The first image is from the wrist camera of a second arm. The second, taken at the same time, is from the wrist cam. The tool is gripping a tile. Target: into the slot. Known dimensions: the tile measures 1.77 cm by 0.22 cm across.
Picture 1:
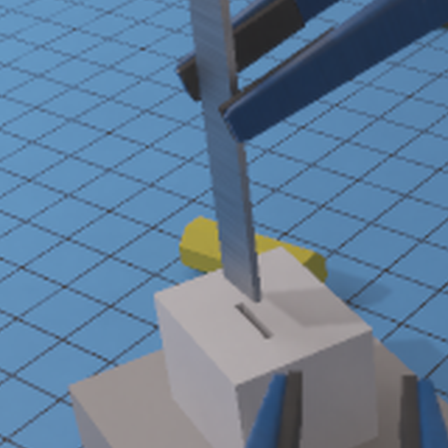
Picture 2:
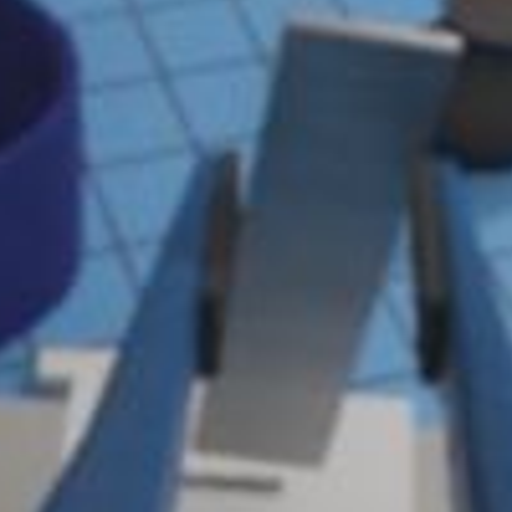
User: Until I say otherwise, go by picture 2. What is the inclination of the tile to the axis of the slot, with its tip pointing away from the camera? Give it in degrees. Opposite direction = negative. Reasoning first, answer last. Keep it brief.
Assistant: If it were straight, the tile would be seen about 36° from end-on
It's seen about 34° from end-on
Its rear end leans 36 - 34 = 2° closer to the camera, so its tip points farther from the camera
So: 2
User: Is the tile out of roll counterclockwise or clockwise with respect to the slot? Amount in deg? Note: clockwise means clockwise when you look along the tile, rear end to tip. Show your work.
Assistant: Across its tip, its midline runs from [189, 447] to [322, 464]
Matched to the slot, that would run from [189, 447] to [322, 464]
So it's rolled about 0°
So: 0°
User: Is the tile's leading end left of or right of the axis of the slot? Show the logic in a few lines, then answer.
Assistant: Tip at [256, 455], slot at [215, 482]
Gap along the axis ≈ 6.8 mm
Pushed straight in, it lands at [253, 485]
Its miss has a component of 37.6 px right
Scale that way ≈ 7.43 px/mm
Offset = 37.6 / 7.43 = 5.1 mm
So: right
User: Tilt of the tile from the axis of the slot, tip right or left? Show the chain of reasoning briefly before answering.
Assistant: Tip at [256, 455]
50 mm back along its center line: [323, 213]
If it were straight, that would be at [280, 190]
The difference has a component of 44.1 px right
At about 8.94 px/mm, that's 44.1 / 8.94 = 4.9 mm
Its rear end leans asin(4.9 / 50) = 6° that way, so its tip points left
So: left
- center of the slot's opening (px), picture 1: [254, 320]
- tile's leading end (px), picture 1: [242, 289]
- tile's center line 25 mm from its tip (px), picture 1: [232, 199]
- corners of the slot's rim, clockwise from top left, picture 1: [233, 305], [242, 302], [275, 335], [266, 339]
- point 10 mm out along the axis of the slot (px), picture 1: [250, 288]
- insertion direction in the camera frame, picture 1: [0.06, 0.76, 0.64]
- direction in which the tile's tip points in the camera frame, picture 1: [0.06, 0.83, 0.55]
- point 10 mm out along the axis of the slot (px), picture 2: [218, 437]
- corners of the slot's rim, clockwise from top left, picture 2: [149, 469], [283, 479], [282, 494], [147, 485]
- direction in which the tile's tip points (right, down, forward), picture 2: [-0.17, 0.64, 0.75]
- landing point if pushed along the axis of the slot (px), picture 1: [245, 311]
